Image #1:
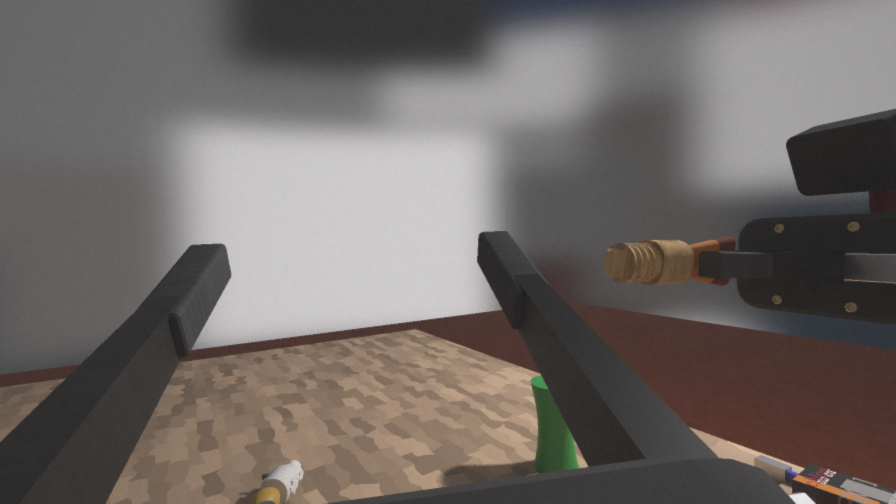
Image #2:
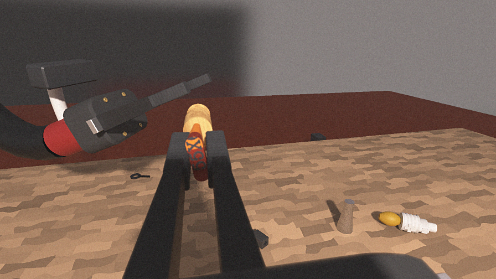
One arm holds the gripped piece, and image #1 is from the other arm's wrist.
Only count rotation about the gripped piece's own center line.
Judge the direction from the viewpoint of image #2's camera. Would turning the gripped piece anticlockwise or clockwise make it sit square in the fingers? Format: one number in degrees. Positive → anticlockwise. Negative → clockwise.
-9
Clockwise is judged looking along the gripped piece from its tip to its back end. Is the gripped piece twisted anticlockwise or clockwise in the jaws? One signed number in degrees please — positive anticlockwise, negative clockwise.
-9
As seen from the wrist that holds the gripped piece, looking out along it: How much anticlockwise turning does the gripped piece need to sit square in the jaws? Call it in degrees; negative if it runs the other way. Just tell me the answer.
-9
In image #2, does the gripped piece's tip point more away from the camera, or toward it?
Away
